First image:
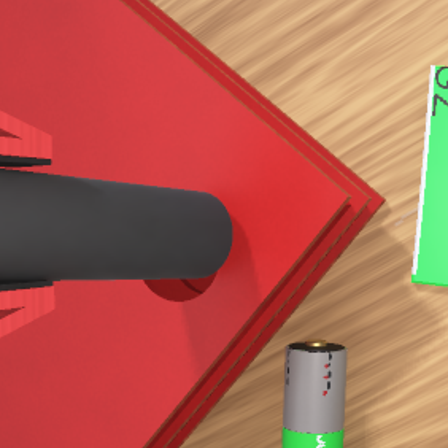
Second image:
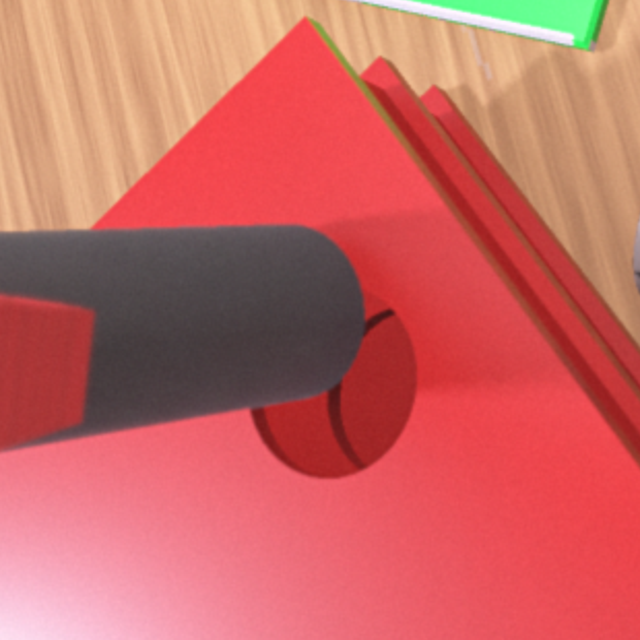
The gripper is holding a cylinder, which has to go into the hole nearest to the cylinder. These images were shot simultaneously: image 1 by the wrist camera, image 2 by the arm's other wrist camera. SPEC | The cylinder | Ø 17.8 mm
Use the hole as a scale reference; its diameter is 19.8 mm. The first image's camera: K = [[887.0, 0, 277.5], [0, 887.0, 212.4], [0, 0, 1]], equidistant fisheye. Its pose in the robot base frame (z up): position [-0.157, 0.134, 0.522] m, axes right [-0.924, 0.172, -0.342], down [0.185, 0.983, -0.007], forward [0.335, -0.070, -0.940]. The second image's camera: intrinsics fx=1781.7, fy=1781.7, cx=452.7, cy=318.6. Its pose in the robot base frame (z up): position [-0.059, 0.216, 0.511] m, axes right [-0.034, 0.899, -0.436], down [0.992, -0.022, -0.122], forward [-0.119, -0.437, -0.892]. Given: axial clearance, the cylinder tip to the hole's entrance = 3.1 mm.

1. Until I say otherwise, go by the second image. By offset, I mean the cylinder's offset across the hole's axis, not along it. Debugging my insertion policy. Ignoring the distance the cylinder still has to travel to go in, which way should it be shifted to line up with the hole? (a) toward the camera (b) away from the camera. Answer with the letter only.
a
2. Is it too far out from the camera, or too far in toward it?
Too far out from the camera, 4 mm.
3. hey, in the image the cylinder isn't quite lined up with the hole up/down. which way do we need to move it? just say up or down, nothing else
down
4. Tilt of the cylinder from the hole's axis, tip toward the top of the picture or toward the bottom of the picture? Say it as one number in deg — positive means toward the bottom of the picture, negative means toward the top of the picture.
-11
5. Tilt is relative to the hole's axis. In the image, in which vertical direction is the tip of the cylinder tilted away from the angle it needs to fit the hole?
Up
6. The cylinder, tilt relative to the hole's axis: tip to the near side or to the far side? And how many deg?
2° to the near side
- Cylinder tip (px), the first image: [196, 234]
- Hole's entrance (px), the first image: [176, 254]
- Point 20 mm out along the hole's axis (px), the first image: [129, 258]
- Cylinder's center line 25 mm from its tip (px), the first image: [115, 230]
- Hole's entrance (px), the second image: [330, 381]
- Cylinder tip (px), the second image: [291, 311]
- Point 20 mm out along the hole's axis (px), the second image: [221, 361]
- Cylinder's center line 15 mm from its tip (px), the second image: [198, 321]
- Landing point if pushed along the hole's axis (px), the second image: [306, 315]
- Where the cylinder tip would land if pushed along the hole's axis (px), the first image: [203, 234]
